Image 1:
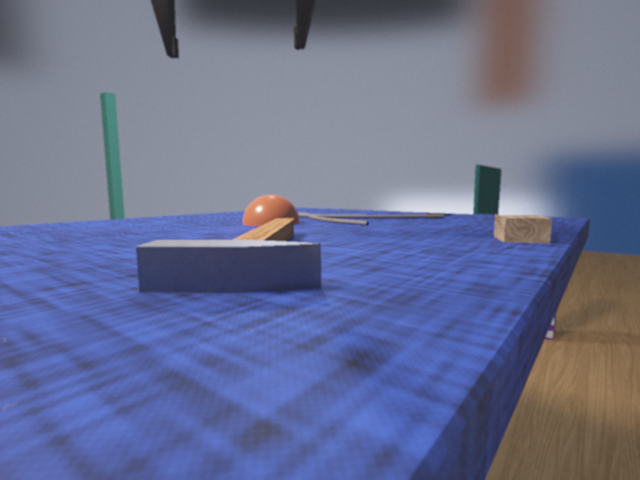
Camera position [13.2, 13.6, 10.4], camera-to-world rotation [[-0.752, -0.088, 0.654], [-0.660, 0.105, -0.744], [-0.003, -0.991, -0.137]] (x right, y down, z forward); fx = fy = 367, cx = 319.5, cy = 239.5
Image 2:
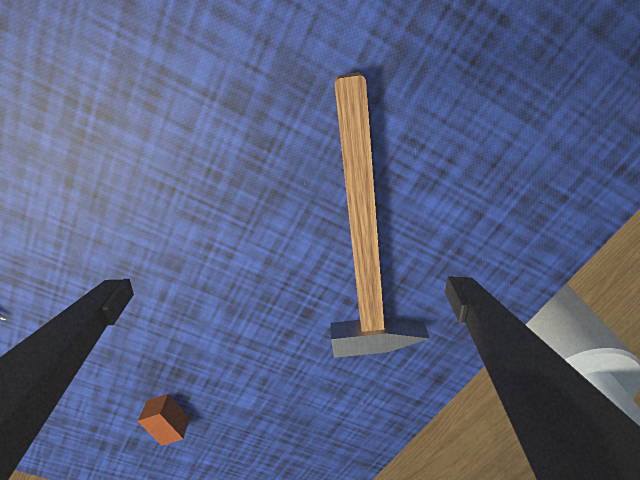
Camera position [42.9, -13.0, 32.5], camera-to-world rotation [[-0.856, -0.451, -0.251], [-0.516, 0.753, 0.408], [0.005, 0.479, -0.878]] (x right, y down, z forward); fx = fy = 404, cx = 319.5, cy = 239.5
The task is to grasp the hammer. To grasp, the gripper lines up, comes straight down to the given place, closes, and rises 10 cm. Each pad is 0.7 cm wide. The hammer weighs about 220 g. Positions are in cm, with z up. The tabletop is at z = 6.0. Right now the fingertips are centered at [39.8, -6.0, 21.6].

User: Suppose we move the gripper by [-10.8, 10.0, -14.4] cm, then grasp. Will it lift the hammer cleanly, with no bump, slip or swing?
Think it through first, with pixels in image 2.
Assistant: Open fingertips: [293, 327] and [420, 326]
Their height above the table: 1.2 cm
Way in: clear.
The fingers overlap it by 0.8 cm from their tips.
Width at the pads: 1.8 cm
Once gripped, the pads press on it head-on.
Weight: about 220 g
Center of mass: [369, 321], 1.0 cm horizontally from the middle of where it's gripped
The pads can hold that.
Answer: Yes.
